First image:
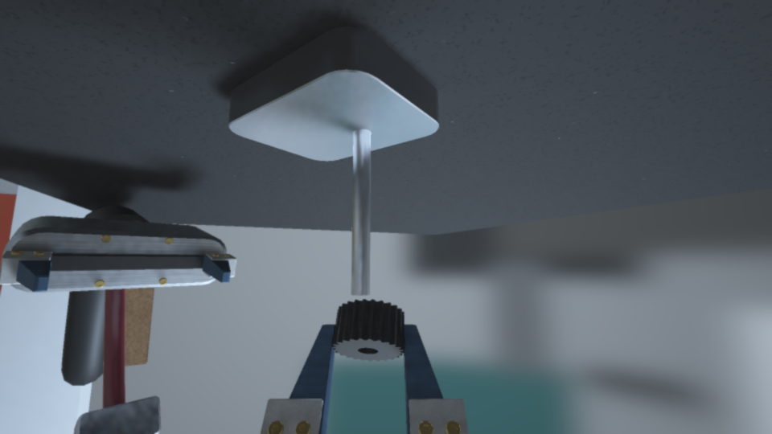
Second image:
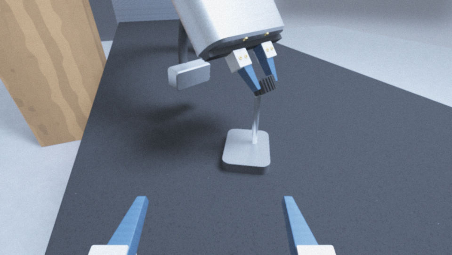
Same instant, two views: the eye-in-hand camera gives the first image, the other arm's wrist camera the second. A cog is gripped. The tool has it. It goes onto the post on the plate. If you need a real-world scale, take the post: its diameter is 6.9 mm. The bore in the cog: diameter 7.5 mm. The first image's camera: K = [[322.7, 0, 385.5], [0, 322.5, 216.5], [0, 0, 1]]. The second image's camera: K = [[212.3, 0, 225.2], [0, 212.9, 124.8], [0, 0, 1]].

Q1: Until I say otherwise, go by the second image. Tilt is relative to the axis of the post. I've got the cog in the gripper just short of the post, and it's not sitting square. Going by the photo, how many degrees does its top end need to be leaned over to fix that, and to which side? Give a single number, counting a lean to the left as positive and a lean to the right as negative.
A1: -26.9°
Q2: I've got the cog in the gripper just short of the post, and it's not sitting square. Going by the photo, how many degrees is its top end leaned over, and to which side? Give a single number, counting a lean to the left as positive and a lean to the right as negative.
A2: 26.9°
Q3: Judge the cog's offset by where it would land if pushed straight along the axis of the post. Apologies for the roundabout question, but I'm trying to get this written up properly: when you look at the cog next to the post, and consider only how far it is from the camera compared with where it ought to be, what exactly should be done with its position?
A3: Move it farther from the camera
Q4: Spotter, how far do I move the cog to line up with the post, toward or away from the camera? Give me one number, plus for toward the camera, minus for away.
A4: -2 mm
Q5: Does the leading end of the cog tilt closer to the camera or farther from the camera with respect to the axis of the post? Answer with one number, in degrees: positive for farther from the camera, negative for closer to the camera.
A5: -15.9
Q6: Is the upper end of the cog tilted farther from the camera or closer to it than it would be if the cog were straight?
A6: farther
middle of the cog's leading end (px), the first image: (371, 313)
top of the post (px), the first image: (360, 294)
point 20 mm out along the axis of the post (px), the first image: (359, 351)
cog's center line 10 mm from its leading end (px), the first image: (368, 339)
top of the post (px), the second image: (257, 96)
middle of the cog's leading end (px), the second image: (266, 91)
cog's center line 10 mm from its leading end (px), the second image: (263, 82)
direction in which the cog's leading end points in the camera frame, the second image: [0.40, 0.89, 0.19]
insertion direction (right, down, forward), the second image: [0.00, 0.84, 0.54]
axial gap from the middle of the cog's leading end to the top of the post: 8 mm
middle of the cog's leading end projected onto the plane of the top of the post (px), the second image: (265, 98)
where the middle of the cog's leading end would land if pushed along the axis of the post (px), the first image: (371, 292)
